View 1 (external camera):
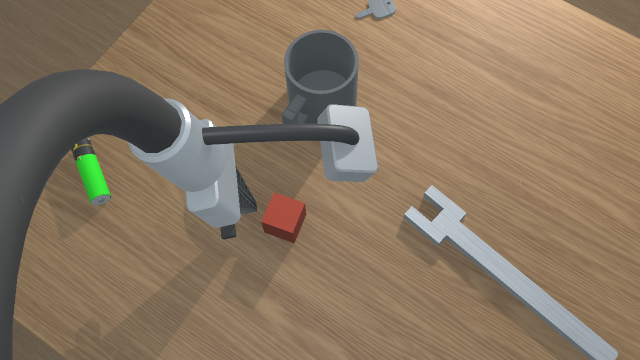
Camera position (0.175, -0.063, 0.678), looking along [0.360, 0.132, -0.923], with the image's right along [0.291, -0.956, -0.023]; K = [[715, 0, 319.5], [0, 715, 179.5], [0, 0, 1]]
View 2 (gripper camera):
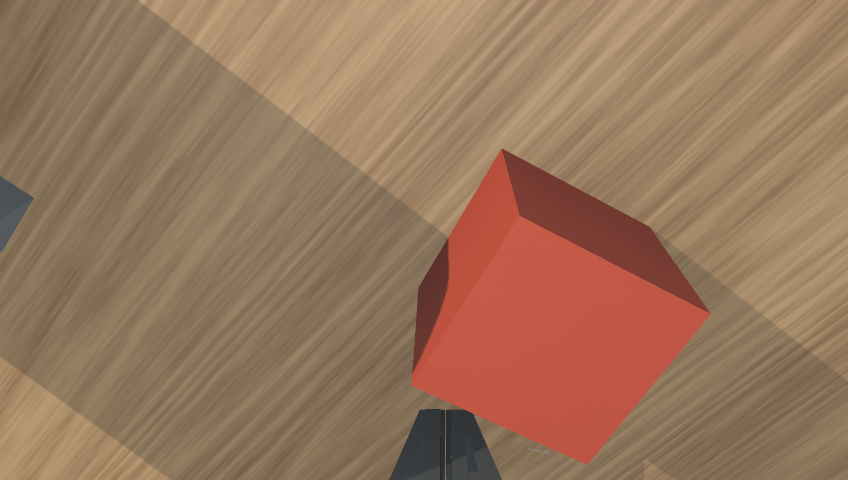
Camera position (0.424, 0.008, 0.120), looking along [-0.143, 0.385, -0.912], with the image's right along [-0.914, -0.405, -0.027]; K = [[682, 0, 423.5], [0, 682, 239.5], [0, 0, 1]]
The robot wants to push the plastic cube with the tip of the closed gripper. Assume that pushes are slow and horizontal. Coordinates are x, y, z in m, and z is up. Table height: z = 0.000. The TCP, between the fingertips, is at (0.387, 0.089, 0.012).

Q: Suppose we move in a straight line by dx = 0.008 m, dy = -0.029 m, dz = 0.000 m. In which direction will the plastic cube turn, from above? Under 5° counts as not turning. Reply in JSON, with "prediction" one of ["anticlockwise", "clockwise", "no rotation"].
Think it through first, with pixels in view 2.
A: The push goes from (445, 427) to (471, 295).
In view 2, it goes mostly up.
The center of mass is at (542, 298). Projected to the push's height, it's at (539, 287).
The push's line passes left of the center of mass.
Pushing up, left of the center of mass, turns it clockwise.
Answer: {"prediction": "clockwise"}
